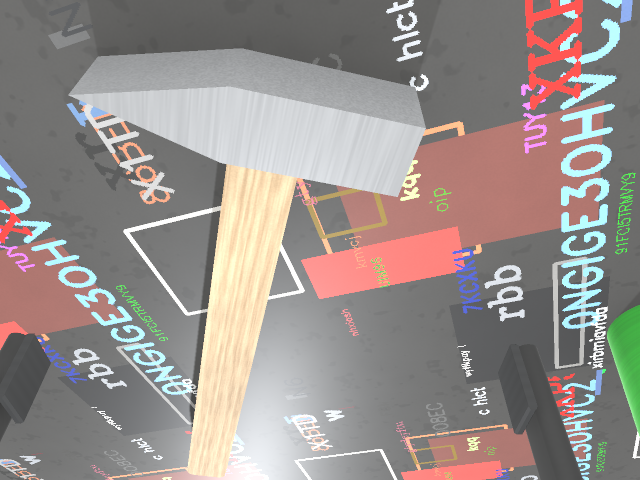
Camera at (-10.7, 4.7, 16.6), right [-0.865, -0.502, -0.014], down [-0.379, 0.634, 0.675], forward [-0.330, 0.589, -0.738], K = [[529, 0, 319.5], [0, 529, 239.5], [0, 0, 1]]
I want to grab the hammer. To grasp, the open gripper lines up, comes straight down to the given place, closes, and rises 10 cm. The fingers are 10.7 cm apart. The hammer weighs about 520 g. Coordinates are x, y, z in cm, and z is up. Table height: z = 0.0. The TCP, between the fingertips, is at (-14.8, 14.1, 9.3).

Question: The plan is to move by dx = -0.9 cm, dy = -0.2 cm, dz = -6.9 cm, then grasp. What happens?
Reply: It slips out as the fingers close.
